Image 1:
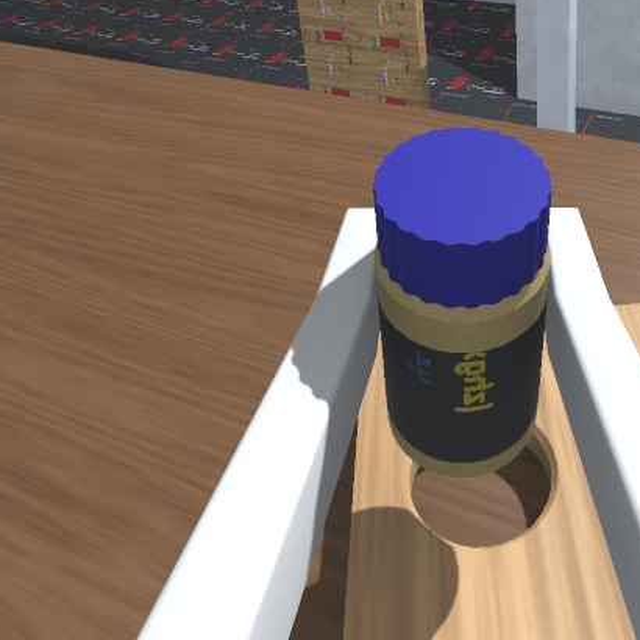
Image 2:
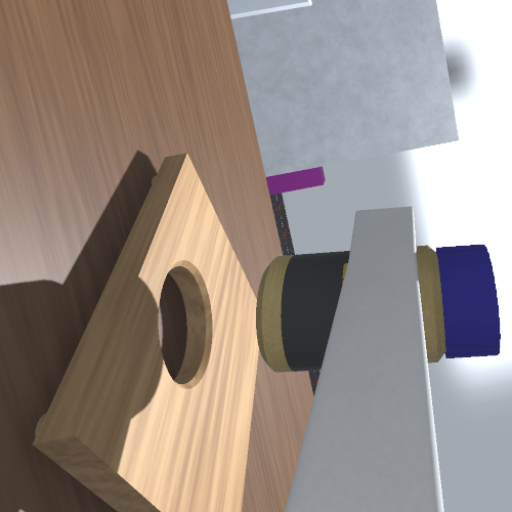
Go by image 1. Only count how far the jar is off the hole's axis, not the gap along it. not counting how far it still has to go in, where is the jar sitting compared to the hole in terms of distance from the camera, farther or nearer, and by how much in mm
nearer, 4.6 mm
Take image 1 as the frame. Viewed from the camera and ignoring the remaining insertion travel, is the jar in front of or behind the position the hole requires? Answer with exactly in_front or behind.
in_front
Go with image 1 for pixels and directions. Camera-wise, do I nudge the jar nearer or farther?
farther
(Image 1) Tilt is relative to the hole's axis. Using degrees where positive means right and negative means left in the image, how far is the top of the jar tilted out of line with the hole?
2°
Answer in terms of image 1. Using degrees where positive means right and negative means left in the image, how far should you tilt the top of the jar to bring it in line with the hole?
-2°
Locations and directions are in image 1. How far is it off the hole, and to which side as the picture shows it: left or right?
2.6 mm to the left
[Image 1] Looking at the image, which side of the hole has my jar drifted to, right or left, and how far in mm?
Left, 2.6 mm
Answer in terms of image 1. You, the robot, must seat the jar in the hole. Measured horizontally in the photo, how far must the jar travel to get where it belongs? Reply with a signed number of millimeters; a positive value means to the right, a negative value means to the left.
+2.6 mm
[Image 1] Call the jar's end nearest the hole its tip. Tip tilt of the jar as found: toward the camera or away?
As found, the tip is tilted 7° away from the camera.
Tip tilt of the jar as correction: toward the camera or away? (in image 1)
As correction, the tip should be tilted 7° toward the camera.
